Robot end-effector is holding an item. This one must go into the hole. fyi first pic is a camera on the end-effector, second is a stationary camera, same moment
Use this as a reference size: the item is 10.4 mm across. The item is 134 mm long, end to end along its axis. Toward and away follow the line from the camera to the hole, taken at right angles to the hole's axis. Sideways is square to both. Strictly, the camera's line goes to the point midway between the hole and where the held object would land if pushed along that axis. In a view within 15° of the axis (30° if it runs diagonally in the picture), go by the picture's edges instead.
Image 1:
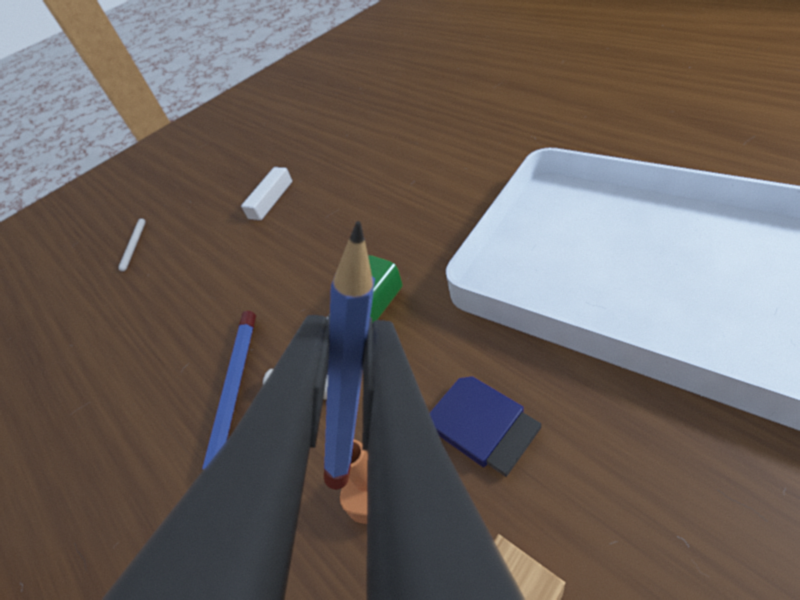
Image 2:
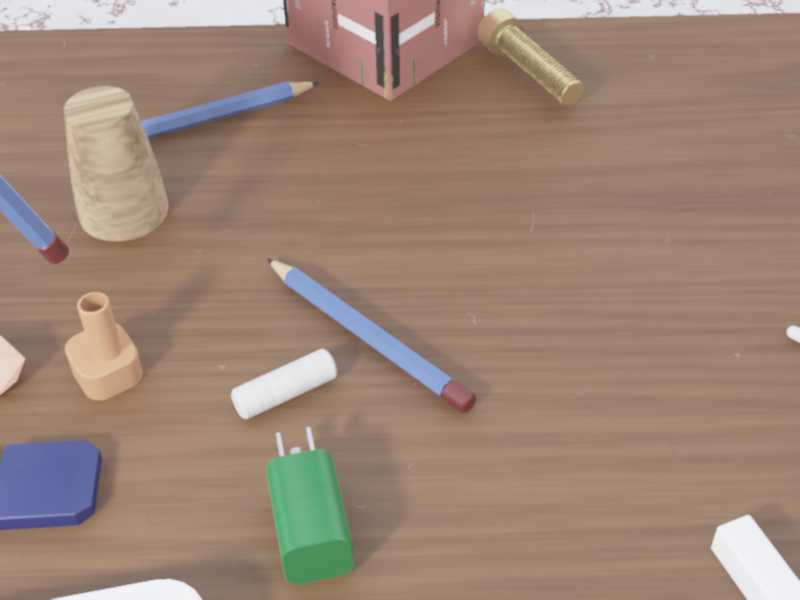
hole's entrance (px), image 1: (349, 452)
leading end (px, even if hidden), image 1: (336, 477)
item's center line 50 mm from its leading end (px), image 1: (341, 420)
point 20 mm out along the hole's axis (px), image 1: (336, 433)
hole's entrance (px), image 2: (92, 302)
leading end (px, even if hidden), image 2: (58, 254)
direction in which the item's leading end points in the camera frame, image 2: [0.24, 0.48, 0.84]
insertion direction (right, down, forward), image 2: [0.01, 0.69, 0.72]
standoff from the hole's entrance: 17 mm
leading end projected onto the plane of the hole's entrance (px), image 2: (67, 282)
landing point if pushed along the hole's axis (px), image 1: (348, 492)

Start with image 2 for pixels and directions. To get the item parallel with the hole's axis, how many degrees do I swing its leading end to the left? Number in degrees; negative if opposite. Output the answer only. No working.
17

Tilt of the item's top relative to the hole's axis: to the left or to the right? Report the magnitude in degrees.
left, 17°

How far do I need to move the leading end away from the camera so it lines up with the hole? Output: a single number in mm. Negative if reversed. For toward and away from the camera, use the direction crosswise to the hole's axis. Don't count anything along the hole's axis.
-16

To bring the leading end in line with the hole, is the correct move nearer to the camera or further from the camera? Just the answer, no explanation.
nearer

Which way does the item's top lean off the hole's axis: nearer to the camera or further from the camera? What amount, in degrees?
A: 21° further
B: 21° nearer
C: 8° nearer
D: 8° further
C
